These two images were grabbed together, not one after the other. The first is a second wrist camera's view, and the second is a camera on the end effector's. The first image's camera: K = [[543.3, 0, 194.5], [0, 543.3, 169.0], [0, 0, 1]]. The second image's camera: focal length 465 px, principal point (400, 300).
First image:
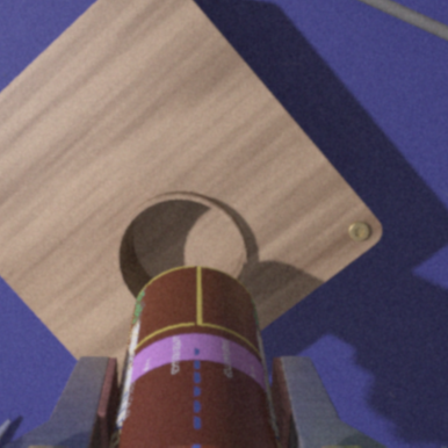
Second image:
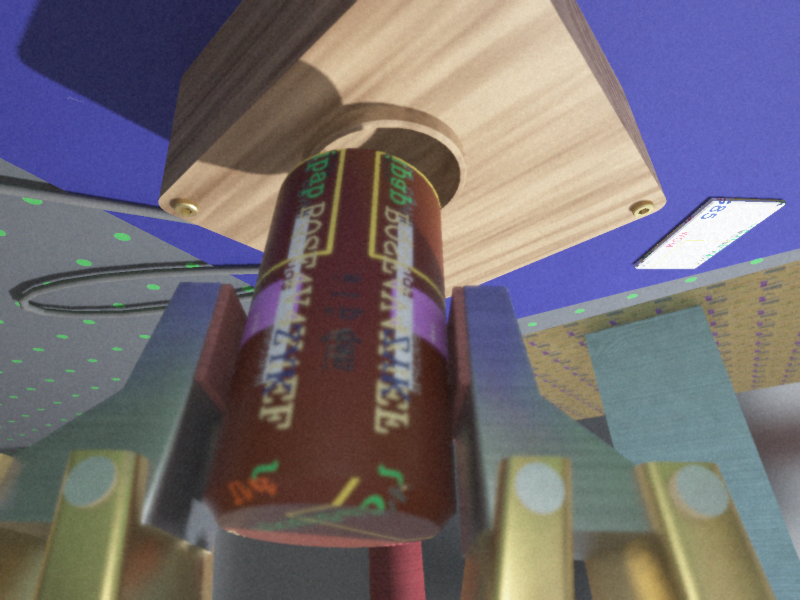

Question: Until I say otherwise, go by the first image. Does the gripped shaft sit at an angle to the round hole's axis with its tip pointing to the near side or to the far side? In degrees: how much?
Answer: 9 degrees to the near side
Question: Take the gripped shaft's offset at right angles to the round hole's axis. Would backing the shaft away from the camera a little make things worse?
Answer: Yes
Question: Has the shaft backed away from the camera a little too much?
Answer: Yes
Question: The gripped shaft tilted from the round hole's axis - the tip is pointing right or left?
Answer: Left
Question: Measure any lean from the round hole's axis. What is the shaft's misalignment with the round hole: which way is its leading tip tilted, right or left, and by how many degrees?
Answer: Left, 7 degrees
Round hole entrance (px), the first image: (180, 260)
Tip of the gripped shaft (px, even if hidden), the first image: (194, 315)
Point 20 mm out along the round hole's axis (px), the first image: (170, 289)
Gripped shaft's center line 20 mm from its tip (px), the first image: (194, 373)
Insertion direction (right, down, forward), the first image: [0.09, -0.16, 0.98]
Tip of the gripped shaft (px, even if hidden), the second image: (360, 209)
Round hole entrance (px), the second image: (384, 185)
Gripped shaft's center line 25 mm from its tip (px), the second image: (349, 322)
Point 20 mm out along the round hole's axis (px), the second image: (390, 266)
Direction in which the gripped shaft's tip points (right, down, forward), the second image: [0.01, -0.81, 0.59]
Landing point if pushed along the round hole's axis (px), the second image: (358, 155)
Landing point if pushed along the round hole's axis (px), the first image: (199, 294)
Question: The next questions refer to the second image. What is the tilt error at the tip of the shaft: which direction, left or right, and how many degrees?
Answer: Right, 5°
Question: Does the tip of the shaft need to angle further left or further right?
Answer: Further left
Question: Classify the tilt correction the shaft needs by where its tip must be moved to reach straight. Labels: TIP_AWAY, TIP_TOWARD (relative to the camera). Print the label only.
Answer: TIP_TOWARD
